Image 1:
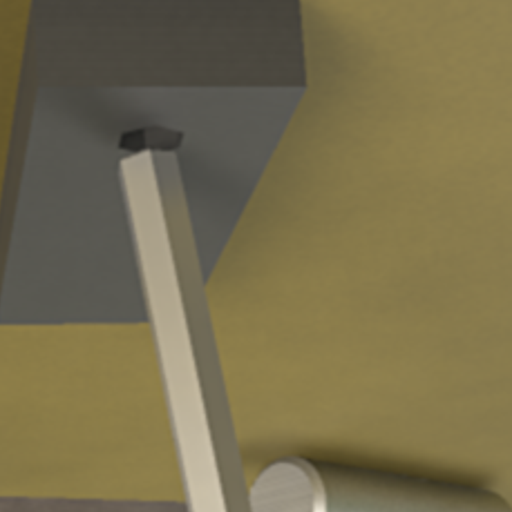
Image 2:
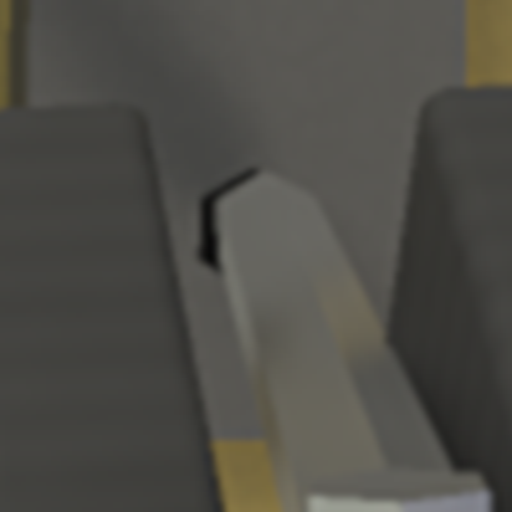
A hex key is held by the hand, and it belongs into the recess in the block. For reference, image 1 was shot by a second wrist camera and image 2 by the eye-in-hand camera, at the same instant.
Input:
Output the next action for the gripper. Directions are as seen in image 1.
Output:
Swing the hex key's back end 8 degrees left, pivoting on its leading end. Turn it 3 degrees clockwise, as seen from its back end. Then push it straight in.
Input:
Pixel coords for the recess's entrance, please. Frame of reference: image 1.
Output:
(150, 140)
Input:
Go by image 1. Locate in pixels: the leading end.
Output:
(146, 159)
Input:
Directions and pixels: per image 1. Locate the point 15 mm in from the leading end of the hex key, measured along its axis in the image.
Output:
(185, 345)
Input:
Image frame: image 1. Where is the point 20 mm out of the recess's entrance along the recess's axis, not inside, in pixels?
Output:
(166, 393)
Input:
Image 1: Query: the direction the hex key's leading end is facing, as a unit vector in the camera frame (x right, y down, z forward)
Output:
[-0.19, -0.97, 0.16]
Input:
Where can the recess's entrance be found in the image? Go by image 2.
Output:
(252, 230)
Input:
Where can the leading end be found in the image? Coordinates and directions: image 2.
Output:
(267, 225)
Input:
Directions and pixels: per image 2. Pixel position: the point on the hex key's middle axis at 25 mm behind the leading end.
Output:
(294, 299)
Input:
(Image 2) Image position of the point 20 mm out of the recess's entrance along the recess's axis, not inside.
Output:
(342, 289)
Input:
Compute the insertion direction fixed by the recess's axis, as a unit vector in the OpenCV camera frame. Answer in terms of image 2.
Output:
[-0.08, -0.02, 1.00]
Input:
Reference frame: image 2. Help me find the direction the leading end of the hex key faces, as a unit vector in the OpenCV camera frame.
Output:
[0.06, -0.02, 1.00]
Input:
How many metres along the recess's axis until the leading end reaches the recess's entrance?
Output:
0.0014 m
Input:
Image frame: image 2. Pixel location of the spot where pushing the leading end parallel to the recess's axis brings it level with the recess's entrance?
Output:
(261, 221)
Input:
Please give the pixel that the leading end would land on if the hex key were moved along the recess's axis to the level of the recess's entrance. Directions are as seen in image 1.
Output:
(145, 142)
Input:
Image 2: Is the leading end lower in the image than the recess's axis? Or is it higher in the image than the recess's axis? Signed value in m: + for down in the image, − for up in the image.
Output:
-0.0004
